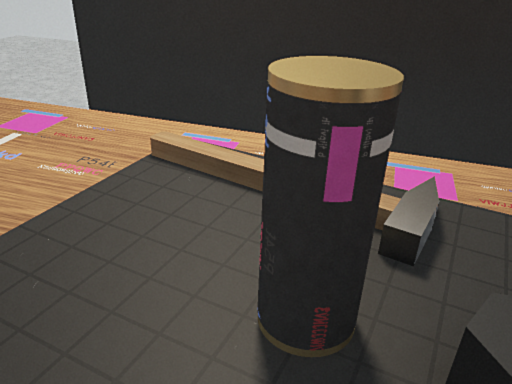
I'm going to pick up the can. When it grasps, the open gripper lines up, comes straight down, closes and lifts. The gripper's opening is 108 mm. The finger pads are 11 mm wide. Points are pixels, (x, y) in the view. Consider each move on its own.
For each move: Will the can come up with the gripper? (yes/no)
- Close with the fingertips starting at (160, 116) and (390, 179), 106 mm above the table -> no
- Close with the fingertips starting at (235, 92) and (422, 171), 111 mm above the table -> yes
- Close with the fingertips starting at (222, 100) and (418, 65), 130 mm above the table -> yes
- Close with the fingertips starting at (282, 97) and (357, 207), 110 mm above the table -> yes
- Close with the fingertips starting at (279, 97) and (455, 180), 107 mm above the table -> yes
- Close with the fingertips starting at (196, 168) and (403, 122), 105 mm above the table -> yes
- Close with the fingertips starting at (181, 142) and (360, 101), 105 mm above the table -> no
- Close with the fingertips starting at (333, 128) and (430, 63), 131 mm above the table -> no
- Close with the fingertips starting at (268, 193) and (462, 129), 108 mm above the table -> no
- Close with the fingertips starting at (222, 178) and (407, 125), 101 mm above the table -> yes
